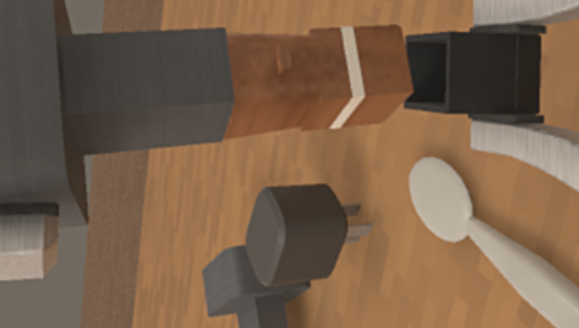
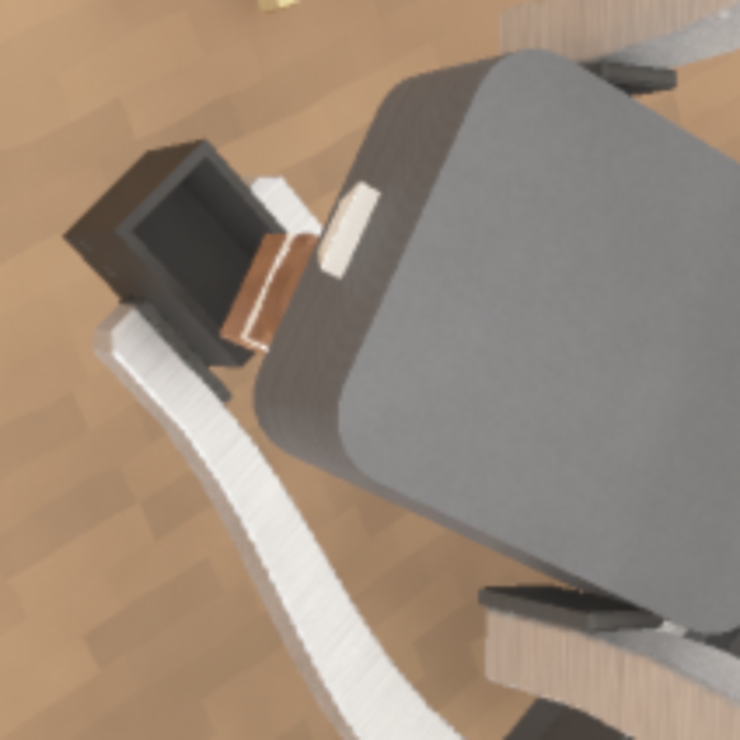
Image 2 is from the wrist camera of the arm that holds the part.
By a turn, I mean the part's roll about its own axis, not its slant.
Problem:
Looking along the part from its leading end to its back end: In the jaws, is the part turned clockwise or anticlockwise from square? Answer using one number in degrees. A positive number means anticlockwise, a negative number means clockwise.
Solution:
24.0
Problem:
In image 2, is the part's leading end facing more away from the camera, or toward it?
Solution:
Away
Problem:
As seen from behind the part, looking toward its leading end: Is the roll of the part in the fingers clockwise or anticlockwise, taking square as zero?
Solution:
Clockwise
